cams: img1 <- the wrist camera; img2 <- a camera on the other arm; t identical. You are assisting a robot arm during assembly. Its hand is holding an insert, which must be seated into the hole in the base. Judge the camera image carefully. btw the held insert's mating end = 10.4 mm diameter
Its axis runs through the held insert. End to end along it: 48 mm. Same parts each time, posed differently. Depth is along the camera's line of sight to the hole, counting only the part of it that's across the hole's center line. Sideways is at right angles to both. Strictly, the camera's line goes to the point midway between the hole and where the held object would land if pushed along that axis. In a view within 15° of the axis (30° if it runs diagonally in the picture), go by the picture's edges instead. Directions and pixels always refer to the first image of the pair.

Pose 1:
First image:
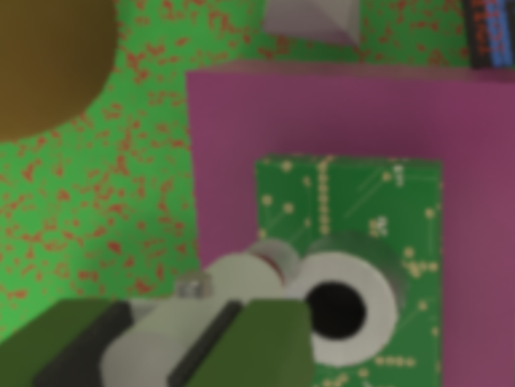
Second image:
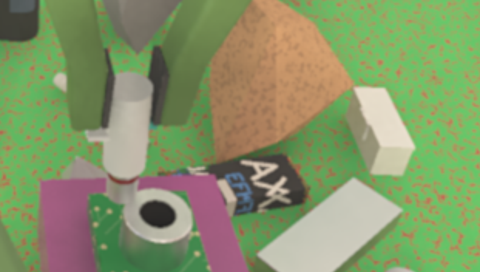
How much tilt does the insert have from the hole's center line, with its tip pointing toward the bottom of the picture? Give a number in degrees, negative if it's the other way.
-1
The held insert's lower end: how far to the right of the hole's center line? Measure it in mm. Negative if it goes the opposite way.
-10.5
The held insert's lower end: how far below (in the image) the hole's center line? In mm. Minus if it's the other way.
-9.6
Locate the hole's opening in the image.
(334,311)

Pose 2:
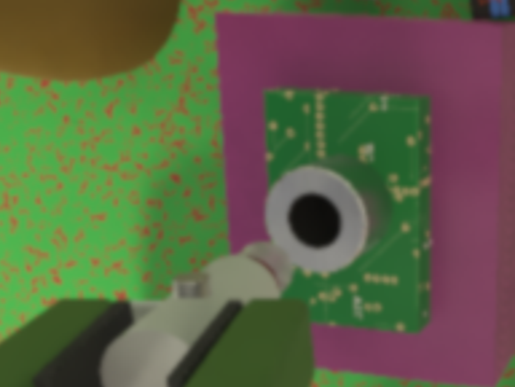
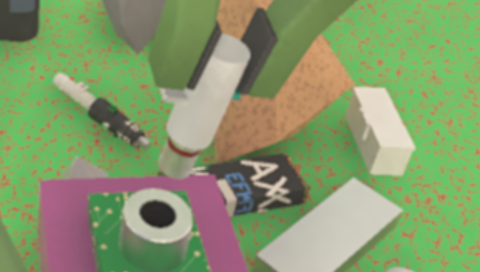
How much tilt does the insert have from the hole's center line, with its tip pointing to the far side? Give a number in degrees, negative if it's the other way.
8
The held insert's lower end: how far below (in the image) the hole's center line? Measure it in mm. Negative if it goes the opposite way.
3.3
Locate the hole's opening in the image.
(314,221)

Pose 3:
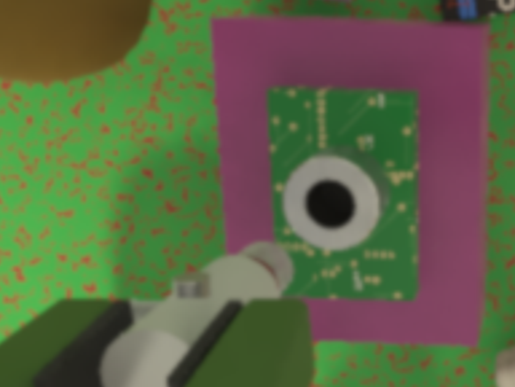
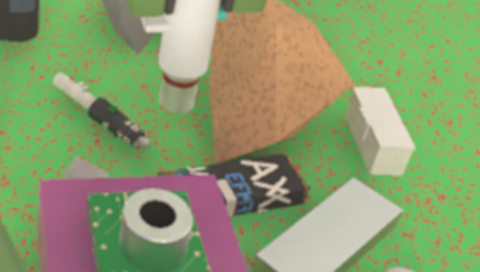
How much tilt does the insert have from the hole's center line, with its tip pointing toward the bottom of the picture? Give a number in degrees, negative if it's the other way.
0
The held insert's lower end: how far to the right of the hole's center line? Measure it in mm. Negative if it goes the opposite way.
0.0
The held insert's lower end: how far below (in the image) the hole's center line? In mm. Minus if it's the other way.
0.0
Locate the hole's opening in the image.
(330,204)

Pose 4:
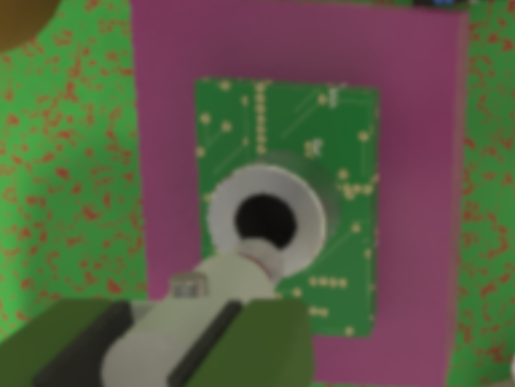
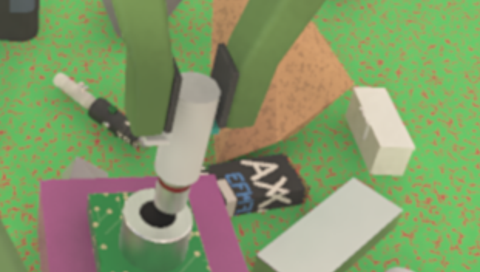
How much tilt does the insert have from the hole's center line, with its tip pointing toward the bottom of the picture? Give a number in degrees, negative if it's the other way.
-1
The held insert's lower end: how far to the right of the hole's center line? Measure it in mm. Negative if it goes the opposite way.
1.2
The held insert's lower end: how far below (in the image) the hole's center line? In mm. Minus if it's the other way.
4.9
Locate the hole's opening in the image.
(265,223)

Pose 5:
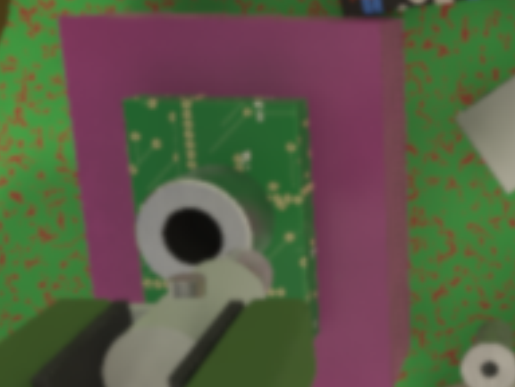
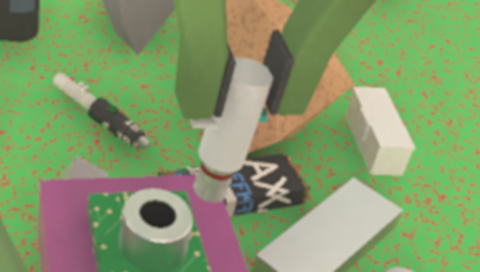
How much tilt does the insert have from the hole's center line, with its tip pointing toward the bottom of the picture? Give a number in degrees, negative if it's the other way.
2
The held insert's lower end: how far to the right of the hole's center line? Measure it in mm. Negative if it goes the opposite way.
14.7
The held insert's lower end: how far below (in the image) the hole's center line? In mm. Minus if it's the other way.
3.4
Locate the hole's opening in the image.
(192,237)
